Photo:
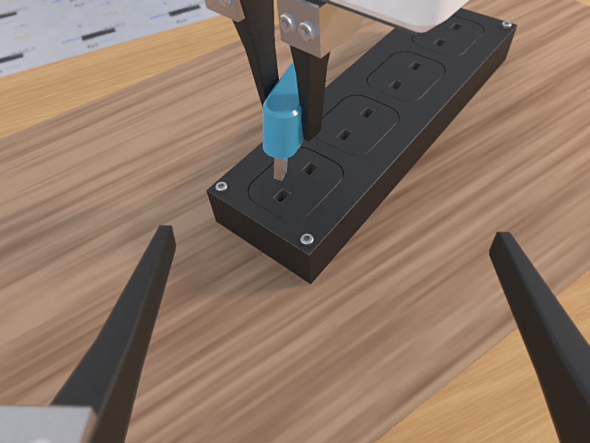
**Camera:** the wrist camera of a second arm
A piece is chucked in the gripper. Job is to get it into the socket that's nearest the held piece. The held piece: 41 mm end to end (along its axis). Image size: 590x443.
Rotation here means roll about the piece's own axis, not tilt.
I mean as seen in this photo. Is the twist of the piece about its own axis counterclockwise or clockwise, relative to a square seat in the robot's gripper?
Counterclockwise

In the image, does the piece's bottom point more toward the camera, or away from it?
Away
